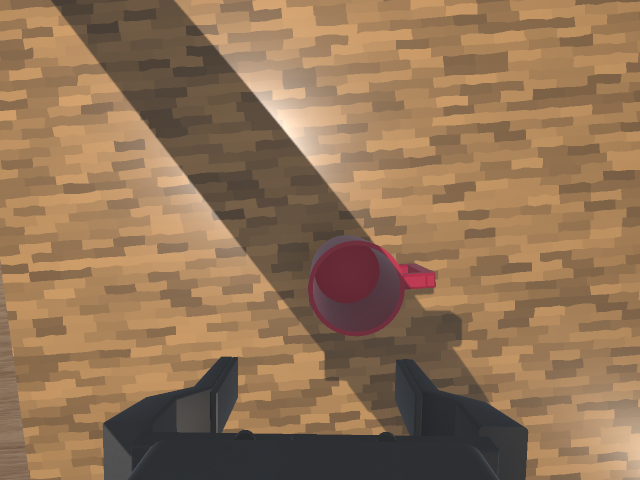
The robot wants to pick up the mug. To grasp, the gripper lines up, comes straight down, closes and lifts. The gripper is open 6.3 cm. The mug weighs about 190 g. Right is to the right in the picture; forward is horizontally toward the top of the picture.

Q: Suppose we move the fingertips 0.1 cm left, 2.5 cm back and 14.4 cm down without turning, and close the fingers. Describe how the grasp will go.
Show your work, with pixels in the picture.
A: Open fingertips: (279, 325) and (355, 326)
Their height above the table: 5.7 cm
Way in: a finger hits the mug at (360, 330).
Answer: A finger hits the mug on the way in.

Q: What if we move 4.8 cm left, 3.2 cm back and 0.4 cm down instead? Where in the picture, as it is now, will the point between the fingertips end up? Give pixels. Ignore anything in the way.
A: (203, 447)

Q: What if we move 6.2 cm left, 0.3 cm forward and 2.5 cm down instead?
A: (186, 346)

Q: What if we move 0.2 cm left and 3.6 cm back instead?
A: (312, 463)

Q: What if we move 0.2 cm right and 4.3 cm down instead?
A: (321, 340)
